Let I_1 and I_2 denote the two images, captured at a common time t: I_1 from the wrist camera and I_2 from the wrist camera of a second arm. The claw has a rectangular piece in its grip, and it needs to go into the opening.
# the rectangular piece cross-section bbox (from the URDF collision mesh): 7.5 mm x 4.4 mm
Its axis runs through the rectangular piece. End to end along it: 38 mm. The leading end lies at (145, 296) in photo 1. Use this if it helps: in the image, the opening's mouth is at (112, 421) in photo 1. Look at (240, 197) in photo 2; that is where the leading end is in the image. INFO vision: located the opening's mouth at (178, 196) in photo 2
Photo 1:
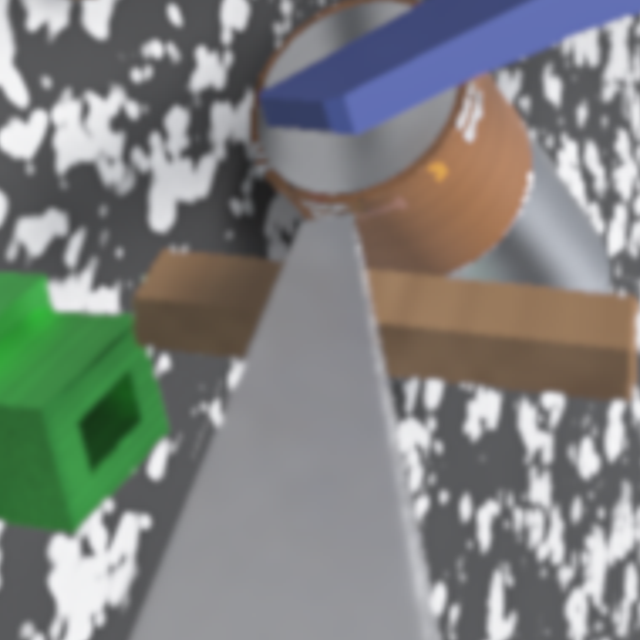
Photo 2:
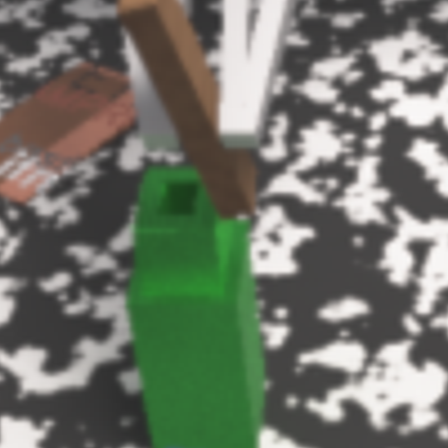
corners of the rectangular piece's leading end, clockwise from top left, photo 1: (156, 256), (159, 295), (134, 338), (131, 298)
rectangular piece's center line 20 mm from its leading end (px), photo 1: (396, 323)
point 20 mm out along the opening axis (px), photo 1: (336, 446)
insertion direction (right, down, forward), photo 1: [-0.85, 0.06, 0.52]
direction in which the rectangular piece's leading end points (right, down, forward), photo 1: [-0.97, -0.05, 0.25]
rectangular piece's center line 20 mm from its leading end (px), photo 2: (189, 92)
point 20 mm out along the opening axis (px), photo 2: (159, 66)
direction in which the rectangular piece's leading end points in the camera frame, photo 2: [0.27, 0.62, 0.73]
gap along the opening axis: 0.3 cm
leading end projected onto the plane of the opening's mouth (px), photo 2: (242, 215)
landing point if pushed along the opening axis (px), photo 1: (116, 294)
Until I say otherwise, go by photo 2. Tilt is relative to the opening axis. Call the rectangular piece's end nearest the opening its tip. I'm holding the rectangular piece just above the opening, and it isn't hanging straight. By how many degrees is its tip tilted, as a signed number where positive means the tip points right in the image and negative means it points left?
13°
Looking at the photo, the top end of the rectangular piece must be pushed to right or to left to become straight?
right
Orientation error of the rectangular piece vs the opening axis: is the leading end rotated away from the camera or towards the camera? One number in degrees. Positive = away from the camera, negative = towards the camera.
+12
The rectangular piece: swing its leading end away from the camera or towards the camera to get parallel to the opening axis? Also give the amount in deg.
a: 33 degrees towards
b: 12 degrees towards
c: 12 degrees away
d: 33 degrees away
b
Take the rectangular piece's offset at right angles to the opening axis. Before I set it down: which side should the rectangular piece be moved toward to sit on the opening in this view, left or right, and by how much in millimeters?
Left, 8 millimeters
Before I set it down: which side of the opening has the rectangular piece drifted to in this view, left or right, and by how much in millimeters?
Right, 8 millimeters
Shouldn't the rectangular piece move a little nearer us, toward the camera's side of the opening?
No
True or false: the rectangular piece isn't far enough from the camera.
True
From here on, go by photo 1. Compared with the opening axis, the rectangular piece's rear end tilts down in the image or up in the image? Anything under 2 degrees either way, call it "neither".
neither
